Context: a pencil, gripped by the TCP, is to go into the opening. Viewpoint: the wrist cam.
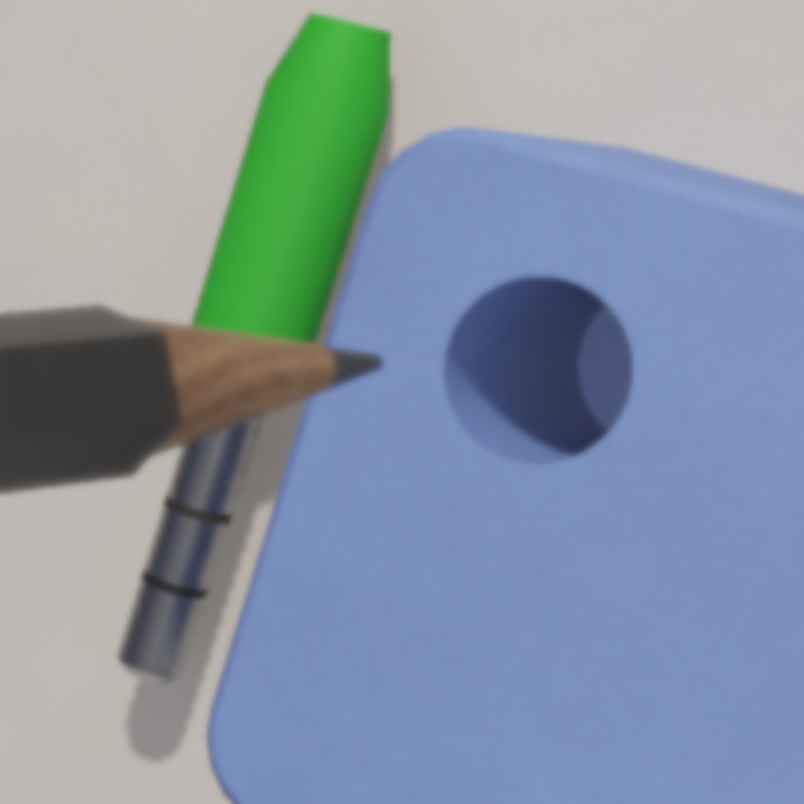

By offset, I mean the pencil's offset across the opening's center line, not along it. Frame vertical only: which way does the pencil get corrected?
Toward the bottom
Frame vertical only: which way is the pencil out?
Toward the top
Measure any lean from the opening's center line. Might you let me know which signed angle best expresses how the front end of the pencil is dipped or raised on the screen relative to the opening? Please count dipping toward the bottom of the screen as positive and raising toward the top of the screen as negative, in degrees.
-3°
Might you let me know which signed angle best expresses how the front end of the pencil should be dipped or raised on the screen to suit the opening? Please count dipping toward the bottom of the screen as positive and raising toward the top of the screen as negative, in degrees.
+3°
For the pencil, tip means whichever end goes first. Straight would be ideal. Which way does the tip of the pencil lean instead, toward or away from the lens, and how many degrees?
Toward the lens, 15°
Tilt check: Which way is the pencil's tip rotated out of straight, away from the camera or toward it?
The tip is rotated 15° toward the camera.
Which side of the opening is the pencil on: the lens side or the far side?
the lens side
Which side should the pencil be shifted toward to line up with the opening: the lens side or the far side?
the far side
